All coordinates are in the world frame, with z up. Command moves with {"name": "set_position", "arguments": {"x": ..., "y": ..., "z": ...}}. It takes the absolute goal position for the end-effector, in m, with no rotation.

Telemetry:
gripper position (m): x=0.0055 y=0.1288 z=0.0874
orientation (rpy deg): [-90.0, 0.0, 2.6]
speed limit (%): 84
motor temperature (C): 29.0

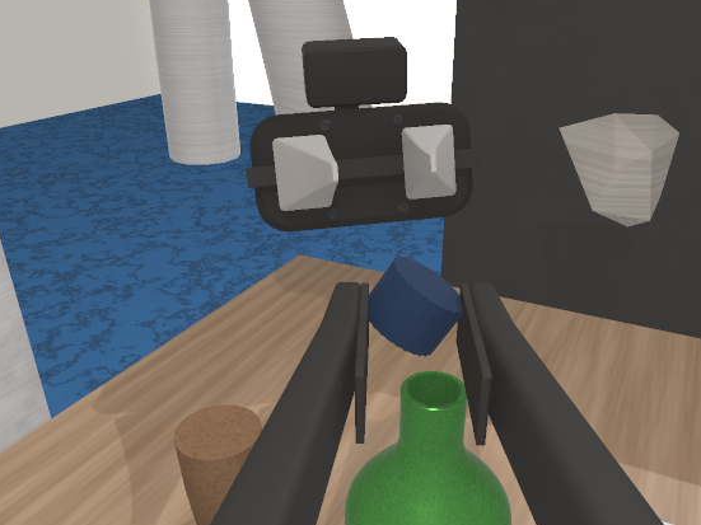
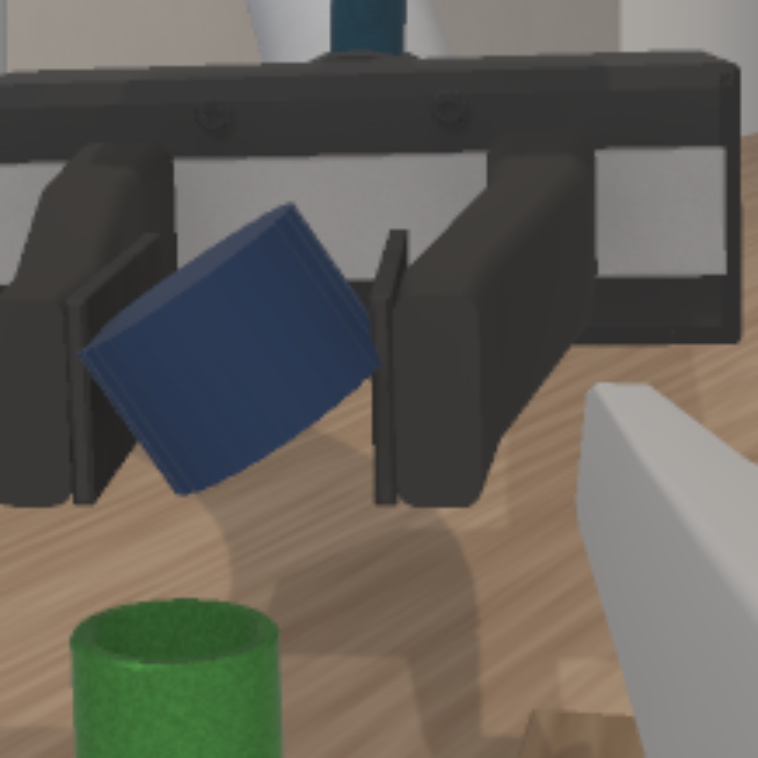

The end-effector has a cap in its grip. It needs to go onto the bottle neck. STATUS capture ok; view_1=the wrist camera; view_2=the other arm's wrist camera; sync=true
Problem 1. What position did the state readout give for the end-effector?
x=0.0055 y=0.1288 z=0.0874

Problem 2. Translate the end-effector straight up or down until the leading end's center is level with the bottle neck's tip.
{"name": "set_position", "arguments": {"x": 0.0055, "y": 0.1288, "z": 0.0684}}
